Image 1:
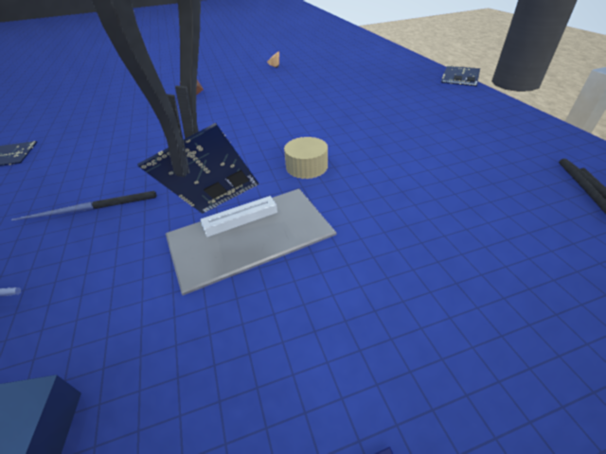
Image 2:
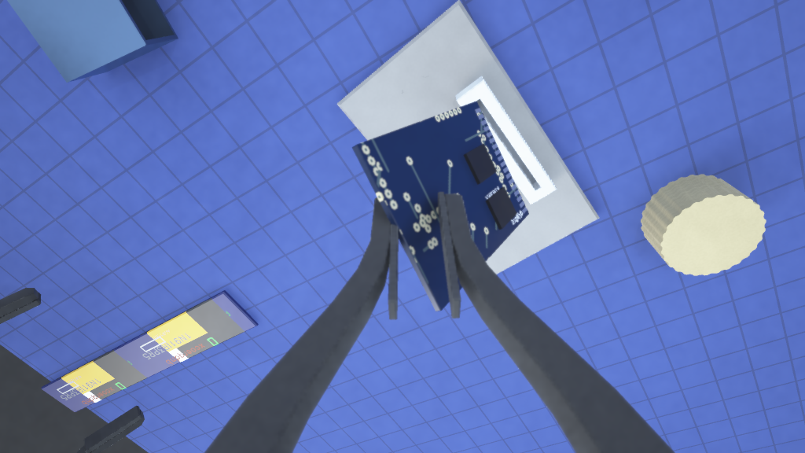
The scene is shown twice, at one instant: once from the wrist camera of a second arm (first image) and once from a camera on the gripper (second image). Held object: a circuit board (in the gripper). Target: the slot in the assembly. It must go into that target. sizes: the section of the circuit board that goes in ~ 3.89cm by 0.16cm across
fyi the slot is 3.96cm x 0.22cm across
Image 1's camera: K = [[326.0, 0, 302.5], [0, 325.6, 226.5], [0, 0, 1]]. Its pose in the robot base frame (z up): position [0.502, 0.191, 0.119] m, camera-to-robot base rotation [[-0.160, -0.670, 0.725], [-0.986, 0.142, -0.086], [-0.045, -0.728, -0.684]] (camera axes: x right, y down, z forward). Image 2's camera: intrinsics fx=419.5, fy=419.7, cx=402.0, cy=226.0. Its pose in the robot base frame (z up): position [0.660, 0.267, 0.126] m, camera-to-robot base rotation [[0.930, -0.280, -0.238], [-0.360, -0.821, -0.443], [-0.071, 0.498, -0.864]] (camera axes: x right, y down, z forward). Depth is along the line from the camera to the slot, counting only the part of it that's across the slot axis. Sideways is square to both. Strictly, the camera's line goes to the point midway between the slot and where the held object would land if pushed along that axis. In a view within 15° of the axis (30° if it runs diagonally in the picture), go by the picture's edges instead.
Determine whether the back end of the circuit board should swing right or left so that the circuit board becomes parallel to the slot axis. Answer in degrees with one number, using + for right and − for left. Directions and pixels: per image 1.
16
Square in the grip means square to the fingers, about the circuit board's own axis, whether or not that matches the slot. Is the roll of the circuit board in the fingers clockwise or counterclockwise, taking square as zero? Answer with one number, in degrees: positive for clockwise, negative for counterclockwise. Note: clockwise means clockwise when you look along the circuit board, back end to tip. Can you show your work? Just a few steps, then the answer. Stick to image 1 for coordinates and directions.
Across its tip, its midline runs from (202, 212) to (259, 183)
Square in the fingers, that would run from (201, 197) to (261, 198)
So it's rolled about 30° counterclockwise
=> -30
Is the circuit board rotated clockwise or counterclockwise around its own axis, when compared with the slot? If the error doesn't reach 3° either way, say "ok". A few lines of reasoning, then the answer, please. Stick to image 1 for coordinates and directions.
Across its tip, its midline runs from (202, 212) to (259, 183)
Matched to the slot, that would run from (203, 215) to (257, 181)
So it's rolled about 5° clockwise
=> Clockwise
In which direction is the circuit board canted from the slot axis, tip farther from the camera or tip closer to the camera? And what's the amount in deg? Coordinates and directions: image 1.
Farther, 25°
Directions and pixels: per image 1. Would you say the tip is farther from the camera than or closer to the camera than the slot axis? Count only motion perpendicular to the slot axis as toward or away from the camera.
Closer
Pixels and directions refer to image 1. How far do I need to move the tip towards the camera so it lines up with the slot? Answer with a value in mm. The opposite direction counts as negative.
-3.5
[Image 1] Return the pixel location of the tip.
(230, 198)
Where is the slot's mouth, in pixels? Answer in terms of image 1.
(238, 211)
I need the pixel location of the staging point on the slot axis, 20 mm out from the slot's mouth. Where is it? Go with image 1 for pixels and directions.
(232, 186)
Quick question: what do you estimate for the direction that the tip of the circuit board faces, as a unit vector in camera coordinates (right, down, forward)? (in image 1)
[0.19, 0.31, 0.93]
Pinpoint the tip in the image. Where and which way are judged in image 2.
(501, 158)
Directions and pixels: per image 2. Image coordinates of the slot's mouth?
(509, 147)
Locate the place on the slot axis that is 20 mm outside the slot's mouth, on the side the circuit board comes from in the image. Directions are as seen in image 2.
(518, 169)
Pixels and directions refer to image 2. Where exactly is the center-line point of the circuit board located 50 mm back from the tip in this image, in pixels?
(419, 215)
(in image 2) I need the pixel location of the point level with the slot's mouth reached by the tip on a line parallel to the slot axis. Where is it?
(495, 143)
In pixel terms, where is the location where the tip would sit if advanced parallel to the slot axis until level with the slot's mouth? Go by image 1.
(234, 215)
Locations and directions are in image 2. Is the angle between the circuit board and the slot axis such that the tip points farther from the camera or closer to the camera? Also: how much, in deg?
Farther, 17°
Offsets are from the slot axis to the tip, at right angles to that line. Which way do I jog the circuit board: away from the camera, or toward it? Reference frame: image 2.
away
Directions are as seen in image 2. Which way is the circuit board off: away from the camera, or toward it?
toward
